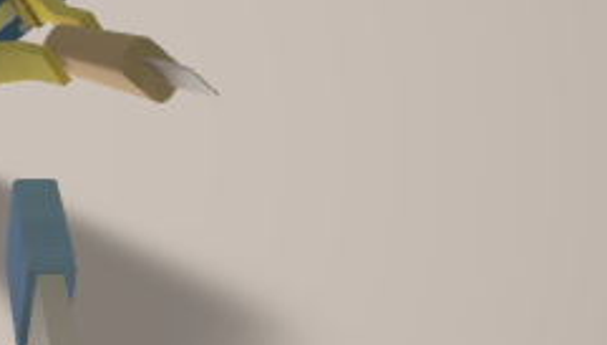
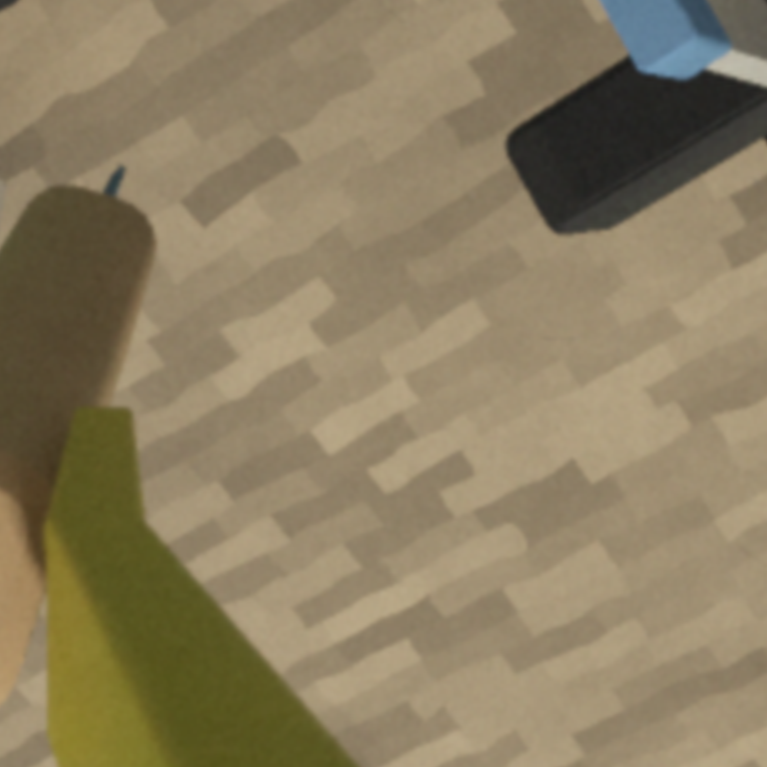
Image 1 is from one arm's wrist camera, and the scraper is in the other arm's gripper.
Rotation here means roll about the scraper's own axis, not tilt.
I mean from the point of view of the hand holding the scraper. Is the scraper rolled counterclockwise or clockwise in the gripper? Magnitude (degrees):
Clockwise, 15°
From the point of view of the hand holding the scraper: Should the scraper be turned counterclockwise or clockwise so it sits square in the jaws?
Counterclockwise
